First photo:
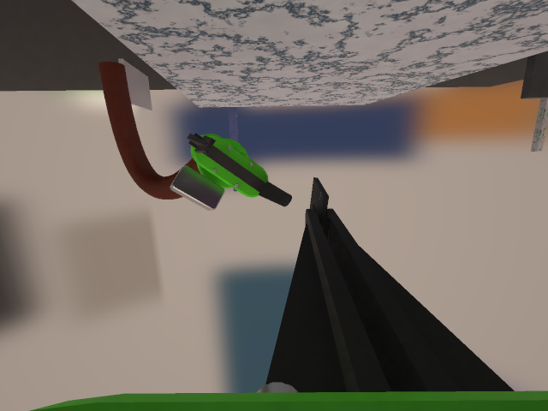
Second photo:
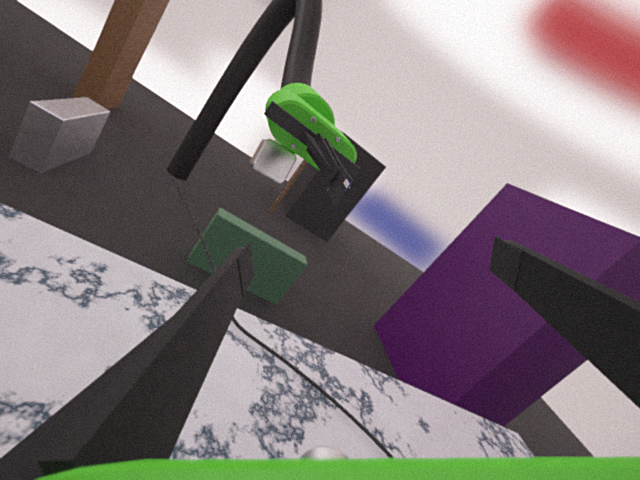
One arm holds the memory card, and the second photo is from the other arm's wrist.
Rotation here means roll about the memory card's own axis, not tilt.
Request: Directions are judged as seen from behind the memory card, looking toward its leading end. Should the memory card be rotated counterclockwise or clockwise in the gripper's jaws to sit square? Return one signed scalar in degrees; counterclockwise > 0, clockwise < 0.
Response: 6.2
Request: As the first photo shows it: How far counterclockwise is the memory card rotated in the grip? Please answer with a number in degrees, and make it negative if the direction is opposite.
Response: -6.2
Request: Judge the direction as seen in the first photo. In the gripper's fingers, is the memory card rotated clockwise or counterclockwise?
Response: clockwise
